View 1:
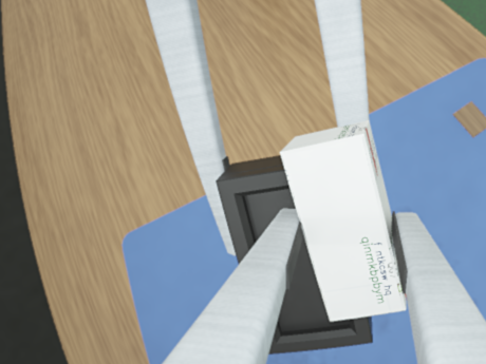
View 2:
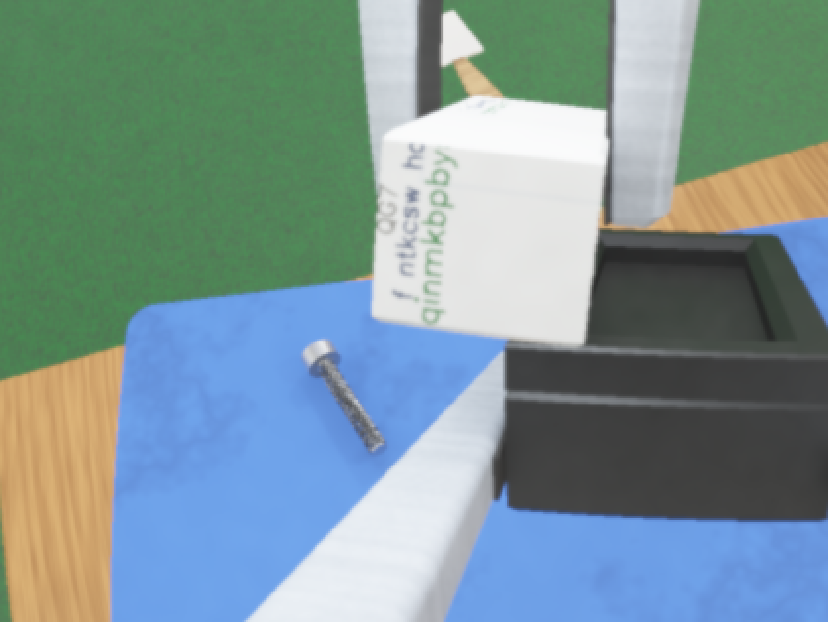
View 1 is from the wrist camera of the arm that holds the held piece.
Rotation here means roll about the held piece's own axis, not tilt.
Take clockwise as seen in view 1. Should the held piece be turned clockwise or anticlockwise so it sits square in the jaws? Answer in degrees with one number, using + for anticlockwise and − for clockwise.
-16

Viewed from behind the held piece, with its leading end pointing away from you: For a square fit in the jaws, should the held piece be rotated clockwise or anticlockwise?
clockwise

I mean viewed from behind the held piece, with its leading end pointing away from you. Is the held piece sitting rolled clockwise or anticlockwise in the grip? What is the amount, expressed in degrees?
16° anticlockwise

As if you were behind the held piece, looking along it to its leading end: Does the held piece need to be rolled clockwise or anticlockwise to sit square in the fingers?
clockwise
